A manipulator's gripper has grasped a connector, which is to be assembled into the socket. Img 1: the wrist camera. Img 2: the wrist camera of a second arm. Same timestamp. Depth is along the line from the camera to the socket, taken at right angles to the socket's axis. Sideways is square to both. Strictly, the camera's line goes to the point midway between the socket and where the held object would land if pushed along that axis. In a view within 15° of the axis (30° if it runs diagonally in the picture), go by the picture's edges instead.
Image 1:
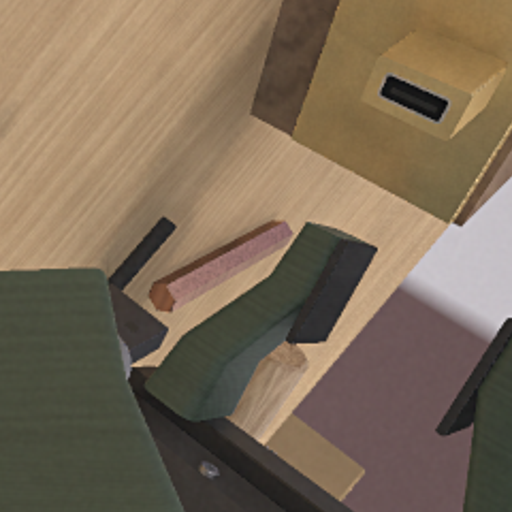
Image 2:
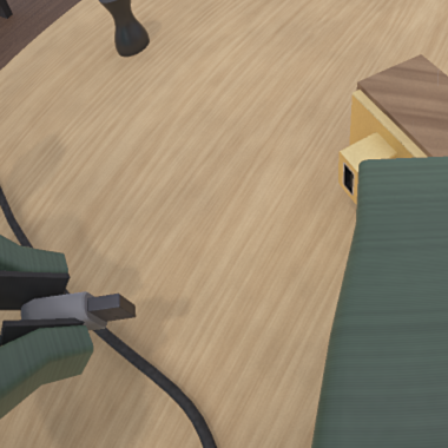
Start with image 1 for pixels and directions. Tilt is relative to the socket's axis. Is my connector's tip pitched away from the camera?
Yes.

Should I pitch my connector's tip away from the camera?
No.

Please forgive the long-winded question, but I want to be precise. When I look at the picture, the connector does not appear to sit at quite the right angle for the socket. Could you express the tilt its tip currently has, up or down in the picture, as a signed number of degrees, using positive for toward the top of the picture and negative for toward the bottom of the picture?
-7.3°

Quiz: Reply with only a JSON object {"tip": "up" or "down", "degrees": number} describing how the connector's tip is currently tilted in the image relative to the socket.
{"tip": "down", "degrees": 7.3}

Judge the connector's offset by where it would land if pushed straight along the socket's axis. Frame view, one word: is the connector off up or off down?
up
